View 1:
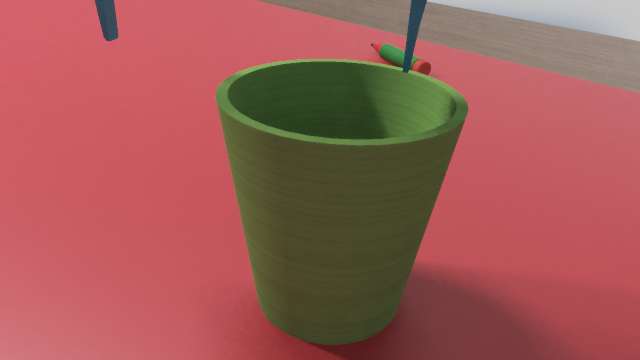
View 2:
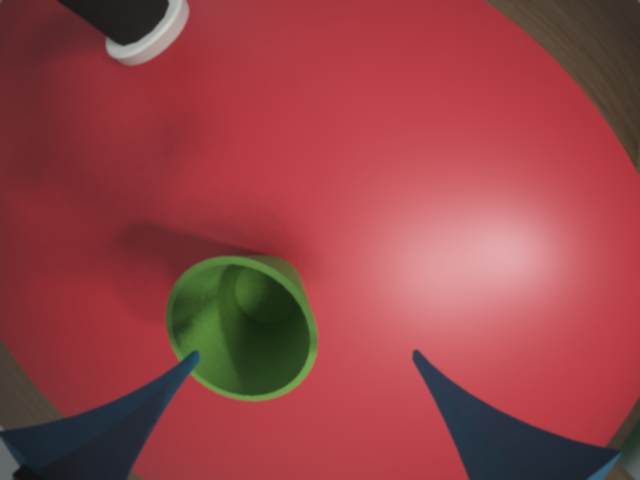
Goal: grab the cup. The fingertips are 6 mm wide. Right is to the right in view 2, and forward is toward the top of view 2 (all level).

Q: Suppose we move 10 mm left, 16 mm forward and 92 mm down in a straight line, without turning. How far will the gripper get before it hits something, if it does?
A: About 57 mm
